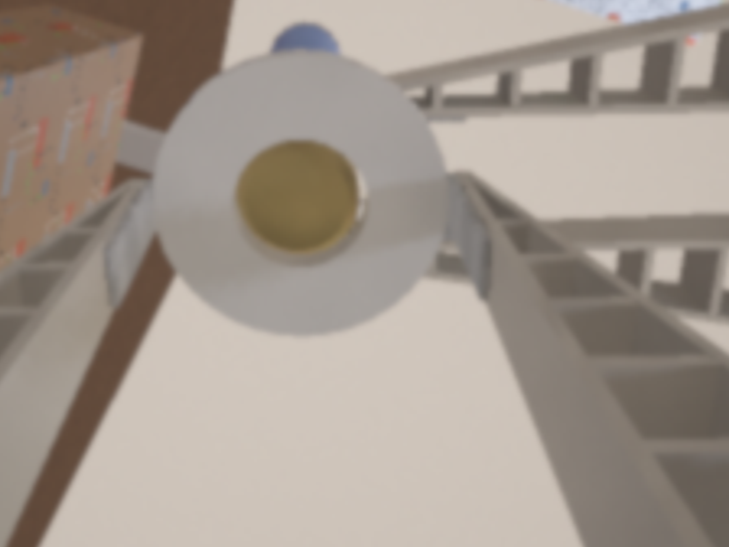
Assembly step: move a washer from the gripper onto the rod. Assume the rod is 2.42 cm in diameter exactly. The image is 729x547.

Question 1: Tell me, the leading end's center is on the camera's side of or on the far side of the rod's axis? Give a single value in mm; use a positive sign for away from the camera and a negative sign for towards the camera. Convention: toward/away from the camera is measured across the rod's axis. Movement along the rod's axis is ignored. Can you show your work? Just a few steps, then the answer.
Leading end at (300, 194), rod at (297, 201)
Gap along the axis ≈ 1.1 mm
Pushed straight on, it lands at (300, 192)
Its miss has a component of 9.6 px towards the camera
Scale that way ≈ 4.99 px/mm
Offset = 9.6 / 4.99 = 1.9 mm
Answer: -1.9
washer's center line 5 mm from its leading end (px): (300, 202)
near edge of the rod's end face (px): (299, 150)
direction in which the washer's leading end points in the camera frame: [0.02, -0.38, 0.92]
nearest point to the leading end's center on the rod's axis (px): (297, 203)
